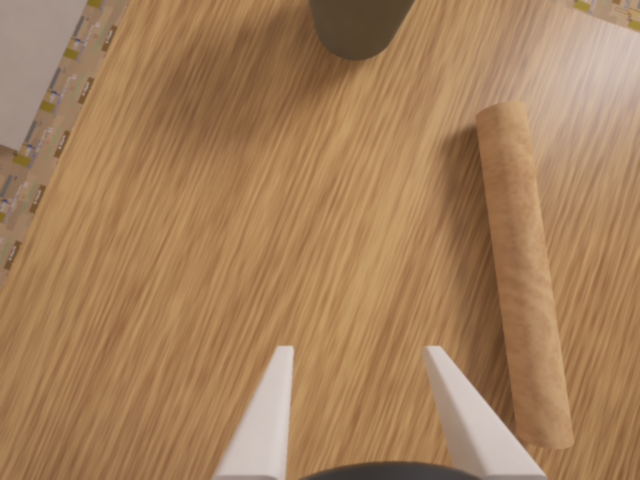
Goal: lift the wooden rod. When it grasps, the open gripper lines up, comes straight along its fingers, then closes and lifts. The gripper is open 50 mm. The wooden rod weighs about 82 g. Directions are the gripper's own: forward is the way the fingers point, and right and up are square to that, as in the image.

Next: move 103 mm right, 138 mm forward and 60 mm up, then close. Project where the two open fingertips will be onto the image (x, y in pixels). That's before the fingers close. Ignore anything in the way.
[463, 116] and [540, 116]

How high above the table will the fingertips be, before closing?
16 mm

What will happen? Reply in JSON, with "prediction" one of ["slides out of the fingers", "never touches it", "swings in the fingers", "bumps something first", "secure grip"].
{"prediction": "secure grip"}

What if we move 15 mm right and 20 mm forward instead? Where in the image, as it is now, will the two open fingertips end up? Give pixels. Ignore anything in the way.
[329, 314] and [443, 314]

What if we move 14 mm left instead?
[256, 350] and [386, 350]

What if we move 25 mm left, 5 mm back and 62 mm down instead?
[243, 451] and [350, 451]

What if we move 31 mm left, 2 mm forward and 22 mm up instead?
[205, 304] and [345, 304]

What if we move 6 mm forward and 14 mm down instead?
[295, 362] and [413, 362]

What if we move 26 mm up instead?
[290, 297] and [434, 297]

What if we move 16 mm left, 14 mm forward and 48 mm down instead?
[265, 395] and [366, 395]
